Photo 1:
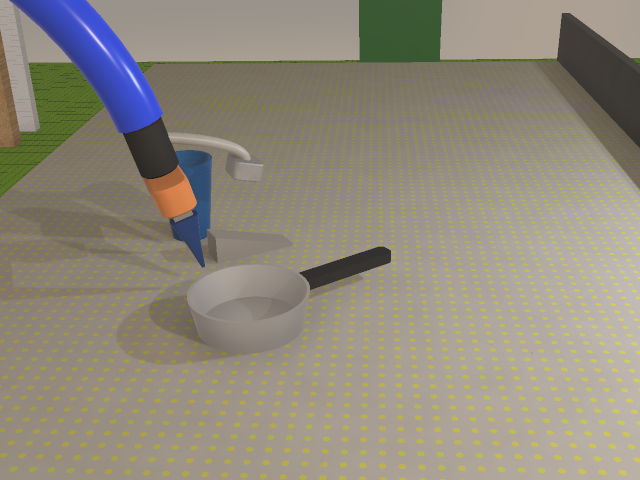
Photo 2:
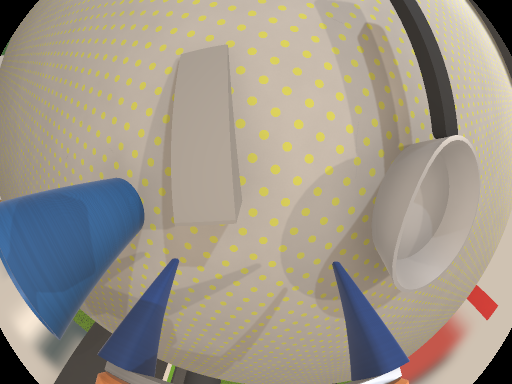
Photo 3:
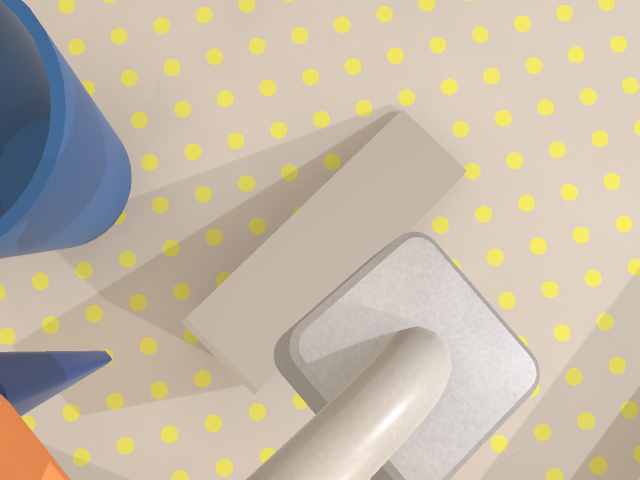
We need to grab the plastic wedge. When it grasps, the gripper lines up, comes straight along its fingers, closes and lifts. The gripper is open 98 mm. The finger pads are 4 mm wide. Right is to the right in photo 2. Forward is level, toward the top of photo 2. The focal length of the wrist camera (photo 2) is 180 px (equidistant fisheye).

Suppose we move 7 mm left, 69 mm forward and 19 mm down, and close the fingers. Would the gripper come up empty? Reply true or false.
false

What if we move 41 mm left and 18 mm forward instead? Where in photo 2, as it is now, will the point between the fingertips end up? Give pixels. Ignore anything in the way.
(185, 238)
